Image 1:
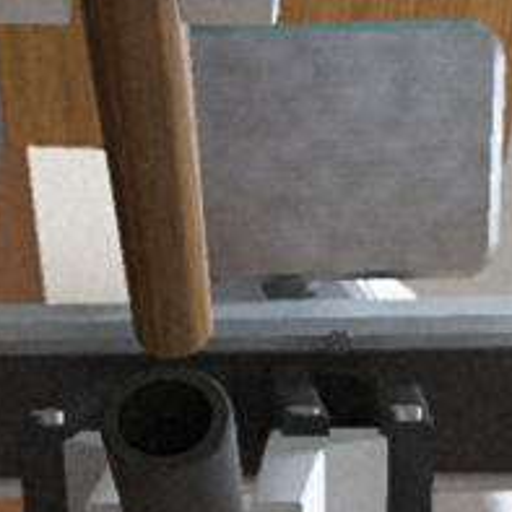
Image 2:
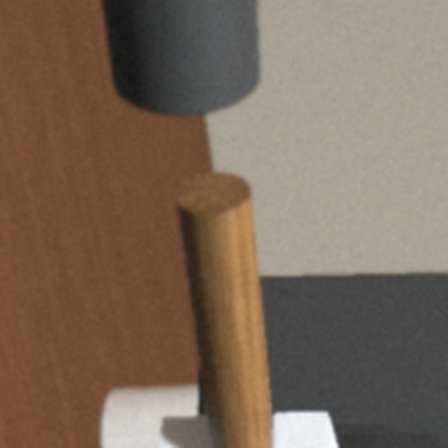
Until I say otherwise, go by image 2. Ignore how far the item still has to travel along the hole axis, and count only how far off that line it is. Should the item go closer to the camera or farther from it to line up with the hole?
Farther

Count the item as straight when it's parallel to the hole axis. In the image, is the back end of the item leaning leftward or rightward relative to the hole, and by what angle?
Rightward, 2°

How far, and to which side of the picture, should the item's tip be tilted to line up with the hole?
2° to the right

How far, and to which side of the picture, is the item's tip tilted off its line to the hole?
2° to the left

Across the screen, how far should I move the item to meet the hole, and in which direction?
1.5 mm to the left
